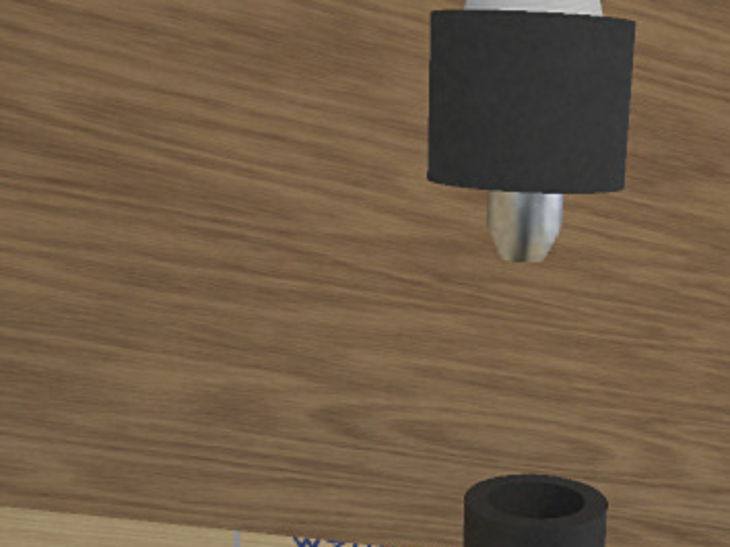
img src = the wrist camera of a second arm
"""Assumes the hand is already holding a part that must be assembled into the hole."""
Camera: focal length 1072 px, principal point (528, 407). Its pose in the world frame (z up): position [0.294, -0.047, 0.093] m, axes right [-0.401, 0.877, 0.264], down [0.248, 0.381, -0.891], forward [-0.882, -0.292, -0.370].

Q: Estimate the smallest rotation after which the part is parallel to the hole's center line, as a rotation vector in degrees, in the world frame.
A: [0, 0, 0]
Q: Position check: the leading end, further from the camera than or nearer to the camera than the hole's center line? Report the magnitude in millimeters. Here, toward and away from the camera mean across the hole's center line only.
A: further, 22.1 mm
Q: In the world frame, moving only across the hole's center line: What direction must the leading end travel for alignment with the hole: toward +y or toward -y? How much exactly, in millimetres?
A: +y, 10.9 mm
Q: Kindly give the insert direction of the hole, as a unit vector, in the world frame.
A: [0.00, 0.24, -0.97]
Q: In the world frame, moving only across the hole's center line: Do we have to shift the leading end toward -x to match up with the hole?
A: no
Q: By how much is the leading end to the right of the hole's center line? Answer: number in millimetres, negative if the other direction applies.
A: -2.8
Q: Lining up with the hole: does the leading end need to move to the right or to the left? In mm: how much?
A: right, 2.8 mm
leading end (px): (522, 258)
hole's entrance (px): (536, 499)
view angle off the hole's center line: 68 deg
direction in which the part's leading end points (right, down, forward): [-0.05, 0.96, 0.29]
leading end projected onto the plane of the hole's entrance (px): (514, 431)
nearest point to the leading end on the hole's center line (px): (546, 295)
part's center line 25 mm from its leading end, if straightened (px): (532, 34)
